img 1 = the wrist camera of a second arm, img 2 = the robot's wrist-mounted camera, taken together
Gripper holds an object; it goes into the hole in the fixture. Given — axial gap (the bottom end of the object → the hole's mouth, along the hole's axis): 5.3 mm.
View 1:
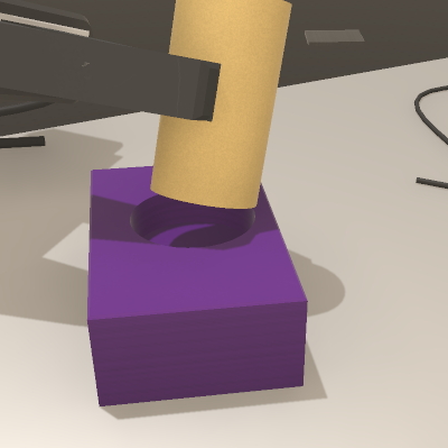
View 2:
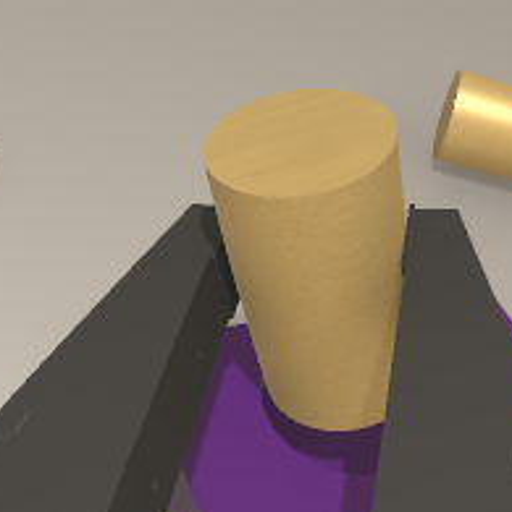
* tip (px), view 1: (203, 196)
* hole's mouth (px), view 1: (192, 216)
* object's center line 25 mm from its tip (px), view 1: (218, 103)
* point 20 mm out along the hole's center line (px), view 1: (189, 148)
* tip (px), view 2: (343, 369)
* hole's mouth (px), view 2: (351, 397)
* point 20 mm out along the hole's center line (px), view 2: (376, 333)
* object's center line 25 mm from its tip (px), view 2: (323, 272)
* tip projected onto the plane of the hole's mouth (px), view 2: (338, 384)
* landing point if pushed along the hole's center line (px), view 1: (204, 213)
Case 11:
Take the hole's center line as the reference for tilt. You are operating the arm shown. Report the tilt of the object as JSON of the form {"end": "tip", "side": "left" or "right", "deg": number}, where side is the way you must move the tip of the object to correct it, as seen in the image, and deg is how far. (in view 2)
{"end": "tip", "side": "left", "deg": 20}
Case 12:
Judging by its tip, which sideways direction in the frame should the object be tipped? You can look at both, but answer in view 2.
Left
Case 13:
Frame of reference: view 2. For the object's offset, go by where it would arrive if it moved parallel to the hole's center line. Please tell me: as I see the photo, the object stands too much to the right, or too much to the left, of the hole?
Too much to the left
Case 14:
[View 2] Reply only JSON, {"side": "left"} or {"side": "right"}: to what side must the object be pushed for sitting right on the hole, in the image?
{"side": "right"}
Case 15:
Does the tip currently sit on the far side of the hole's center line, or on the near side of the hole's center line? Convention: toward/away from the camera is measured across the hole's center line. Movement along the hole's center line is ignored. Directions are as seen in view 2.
far side
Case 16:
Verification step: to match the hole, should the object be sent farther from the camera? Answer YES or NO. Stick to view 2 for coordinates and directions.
NO
